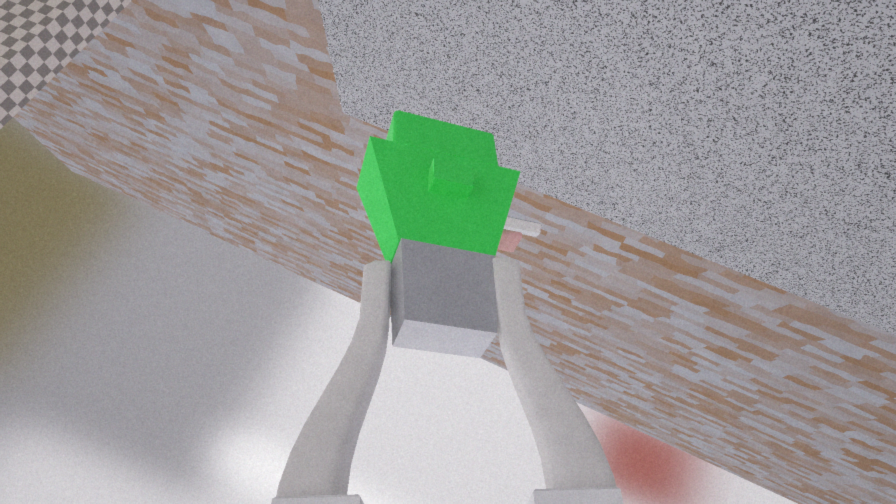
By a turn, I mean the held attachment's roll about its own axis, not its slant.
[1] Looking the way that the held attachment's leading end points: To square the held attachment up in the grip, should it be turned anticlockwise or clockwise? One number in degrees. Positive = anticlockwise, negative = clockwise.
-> +18.4

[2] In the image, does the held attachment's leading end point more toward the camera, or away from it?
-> away

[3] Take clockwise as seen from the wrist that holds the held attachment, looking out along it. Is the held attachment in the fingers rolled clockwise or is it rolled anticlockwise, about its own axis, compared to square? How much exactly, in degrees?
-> 18.4° clockwise
